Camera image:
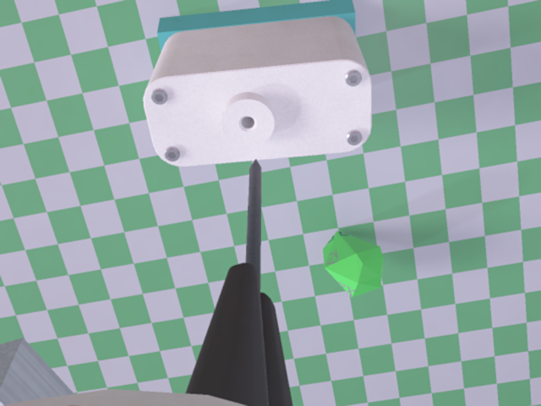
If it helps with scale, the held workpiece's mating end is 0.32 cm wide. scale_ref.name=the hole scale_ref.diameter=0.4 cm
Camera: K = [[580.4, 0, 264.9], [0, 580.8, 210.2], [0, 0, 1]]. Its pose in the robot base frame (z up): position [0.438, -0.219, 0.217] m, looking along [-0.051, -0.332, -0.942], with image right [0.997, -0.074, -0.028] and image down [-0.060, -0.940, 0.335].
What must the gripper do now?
Shift the held workpiece 3 mm to the left and 2 mm nearer to the camera. Then guide it straight in.

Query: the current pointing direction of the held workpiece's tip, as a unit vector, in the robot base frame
[-0.01, 0.27, -0.96]

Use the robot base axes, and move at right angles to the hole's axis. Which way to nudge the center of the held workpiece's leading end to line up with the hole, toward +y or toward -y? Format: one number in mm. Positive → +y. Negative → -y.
2

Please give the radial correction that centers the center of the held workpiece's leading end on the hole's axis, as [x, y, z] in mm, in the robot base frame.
[-2.4, 1.8, 0.5]

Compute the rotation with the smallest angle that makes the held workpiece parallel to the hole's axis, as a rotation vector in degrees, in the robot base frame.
[0, 0, 0]

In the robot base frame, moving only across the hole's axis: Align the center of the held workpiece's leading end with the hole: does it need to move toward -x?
Yes

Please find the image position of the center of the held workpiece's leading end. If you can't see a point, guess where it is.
(255, 159)

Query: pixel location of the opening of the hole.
(247, 123)

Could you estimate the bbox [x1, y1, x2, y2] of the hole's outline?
[241, 117, 254, 129]

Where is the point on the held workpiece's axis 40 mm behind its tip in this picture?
(253, 254)

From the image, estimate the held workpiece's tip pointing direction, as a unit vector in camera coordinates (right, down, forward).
[0.00, -0.58, 0.82]

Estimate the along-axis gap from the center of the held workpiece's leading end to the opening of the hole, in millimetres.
18 mm

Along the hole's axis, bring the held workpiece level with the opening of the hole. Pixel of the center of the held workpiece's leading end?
(256, 128)

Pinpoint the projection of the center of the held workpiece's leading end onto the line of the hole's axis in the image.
(246, 154)

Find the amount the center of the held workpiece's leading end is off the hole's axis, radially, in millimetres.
3 mm
